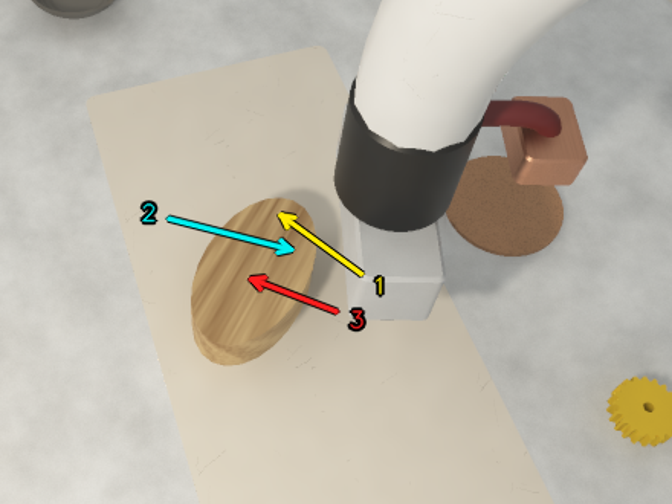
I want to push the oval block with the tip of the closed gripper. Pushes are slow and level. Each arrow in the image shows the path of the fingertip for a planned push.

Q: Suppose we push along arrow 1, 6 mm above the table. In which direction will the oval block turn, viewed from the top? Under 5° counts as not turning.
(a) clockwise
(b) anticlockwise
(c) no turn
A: b
